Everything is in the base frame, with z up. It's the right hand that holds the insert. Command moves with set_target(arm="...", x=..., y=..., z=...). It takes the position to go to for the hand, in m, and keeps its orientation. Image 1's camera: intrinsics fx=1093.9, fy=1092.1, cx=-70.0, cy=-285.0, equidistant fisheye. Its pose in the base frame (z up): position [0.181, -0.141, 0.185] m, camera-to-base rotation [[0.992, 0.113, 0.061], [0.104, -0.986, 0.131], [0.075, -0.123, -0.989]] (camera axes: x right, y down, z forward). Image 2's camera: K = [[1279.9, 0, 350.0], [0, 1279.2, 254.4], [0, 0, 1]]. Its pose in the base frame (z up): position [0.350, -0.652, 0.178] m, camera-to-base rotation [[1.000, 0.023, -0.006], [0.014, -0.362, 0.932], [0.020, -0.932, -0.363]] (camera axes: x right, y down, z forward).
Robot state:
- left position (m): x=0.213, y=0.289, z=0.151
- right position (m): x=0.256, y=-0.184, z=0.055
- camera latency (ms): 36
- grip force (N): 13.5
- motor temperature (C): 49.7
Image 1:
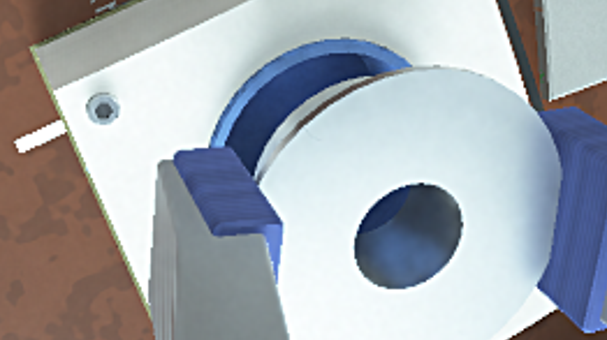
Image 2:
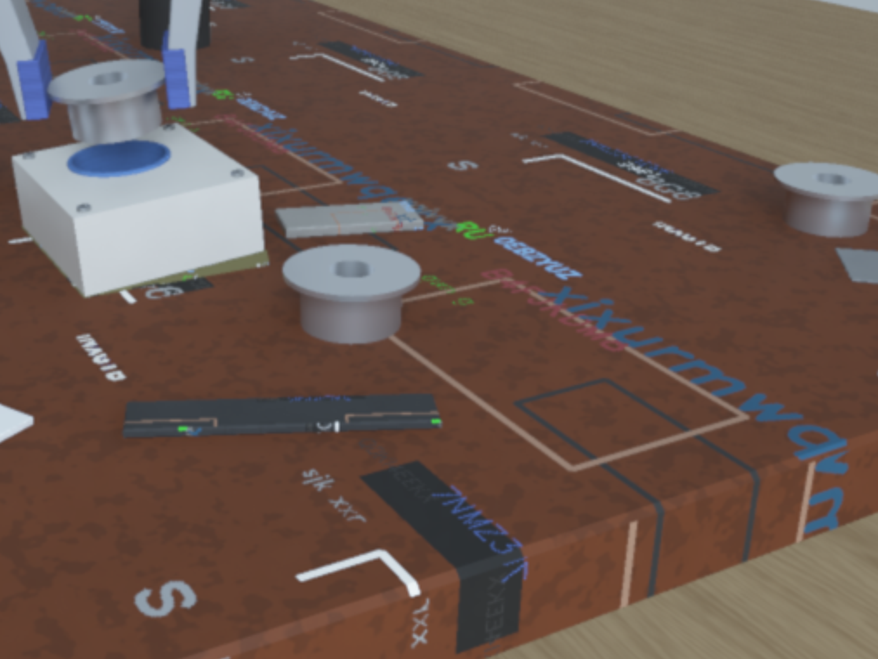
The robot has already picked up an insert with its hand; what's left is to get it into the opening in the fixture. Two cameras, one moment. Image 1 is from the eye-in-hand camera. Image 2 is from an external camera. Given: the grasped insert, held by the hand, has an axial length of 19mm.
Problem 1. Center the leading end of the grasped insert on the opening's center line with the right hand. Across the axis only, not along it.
set_target(arm="right", x=0.255, y=-0.184, z=0.055)
